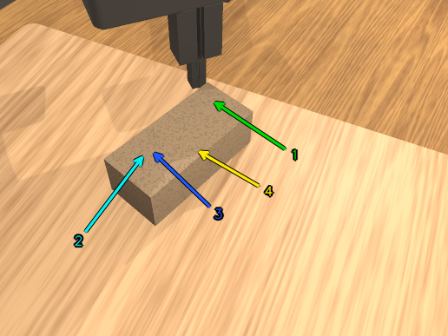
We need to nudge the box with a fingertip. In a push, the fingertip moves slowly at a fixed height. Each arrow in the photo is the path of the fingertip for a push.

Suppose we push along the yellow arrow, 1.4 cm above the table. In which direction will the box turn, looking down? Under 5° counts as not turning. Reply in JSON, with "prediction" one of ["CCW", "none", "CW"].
{"prediction": "CCW"}
